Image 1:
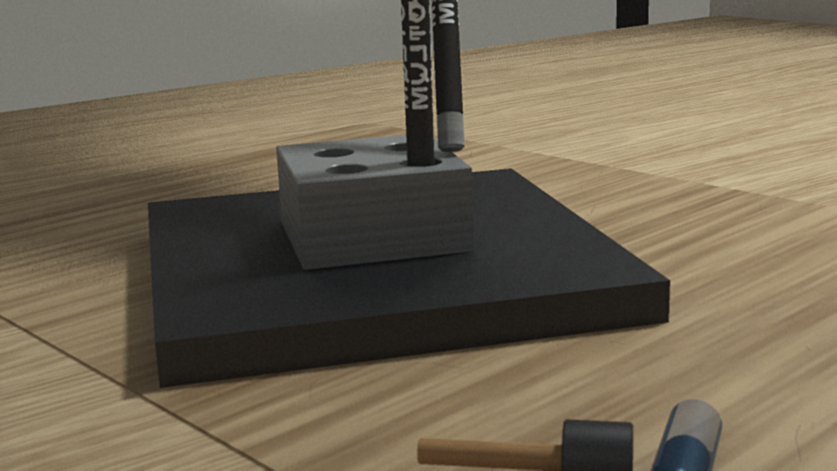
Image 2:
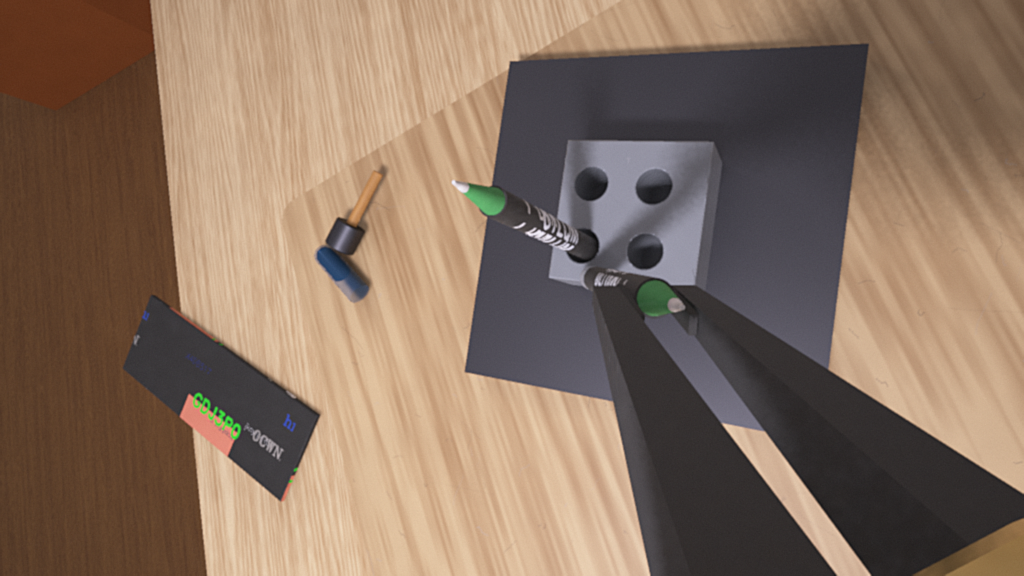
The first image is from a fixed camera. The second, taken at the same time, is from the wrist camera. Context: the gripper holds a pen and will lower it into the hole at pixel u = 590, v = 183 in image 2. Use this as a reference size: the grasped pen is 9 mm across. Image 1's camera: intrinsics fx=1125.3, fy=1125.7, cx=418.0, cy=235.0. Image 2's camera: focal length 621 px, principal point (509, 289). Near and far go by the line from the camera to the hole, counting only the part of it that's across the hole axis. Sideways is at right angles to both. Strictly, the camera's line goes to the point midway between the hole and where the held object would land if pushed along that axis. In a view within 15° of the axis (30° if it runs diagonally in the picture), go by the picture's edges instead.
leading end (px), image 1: (451, 149)
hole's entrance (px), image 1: (346, 168)
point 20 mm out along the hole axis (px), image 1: (342, 107)
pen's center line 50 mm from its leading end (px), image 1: (444, 6)
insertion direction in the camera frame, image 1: [0.04, 0.96, 0.29]
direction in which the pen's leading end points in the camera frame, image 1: [0.04, 0.98, -0.17]
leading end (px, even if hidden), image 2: (591, 277)
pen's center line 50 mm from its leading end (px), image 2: (613, 284)
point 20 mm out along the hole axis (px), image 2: (574, 170)
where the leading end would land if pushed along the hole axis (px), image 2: (592, 277)
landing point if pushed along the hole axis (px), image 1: (451, 154)
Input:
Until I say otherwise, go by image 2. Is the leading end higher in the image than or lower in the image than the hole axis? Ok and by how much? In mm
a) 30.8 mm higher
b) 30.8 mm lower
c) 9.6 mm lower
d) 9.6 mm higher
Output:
b
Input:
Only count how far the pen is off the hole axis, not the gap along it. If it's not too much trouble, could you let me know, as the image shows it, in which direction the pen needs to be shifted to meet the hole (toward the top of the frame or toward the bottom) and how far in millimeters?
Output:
Toward the top of the frame, 30.8 mm
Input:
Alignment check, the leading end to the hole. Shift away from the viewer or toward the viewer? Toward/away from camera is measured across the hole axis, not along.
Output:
away
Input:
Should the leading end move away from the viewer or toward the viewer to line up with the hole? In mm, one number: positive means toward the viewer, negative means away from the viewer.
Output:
-20.7
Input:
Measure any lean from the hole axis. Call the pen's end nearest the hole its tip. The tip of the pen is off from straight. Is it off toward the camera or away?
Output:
away
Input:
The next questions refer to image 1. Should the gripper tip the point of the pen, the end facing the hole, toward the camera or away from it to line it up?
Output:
Away from it
